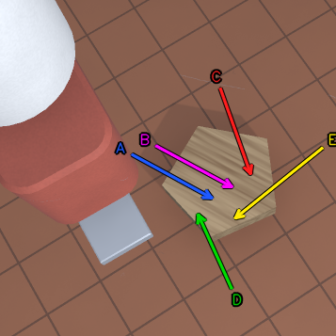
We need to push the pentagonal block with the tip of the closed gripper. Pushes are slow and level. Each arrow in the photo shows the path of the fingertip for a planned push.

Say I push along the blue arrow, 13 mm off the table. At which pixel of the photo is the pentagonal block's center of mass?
[223, 181]

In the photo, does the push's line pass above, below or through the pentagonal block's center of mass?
Below it

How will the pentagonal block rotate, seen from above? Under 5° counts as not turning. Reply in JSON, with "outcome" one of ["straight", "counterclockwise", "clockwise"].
{"outcome": "counterclockwise"}
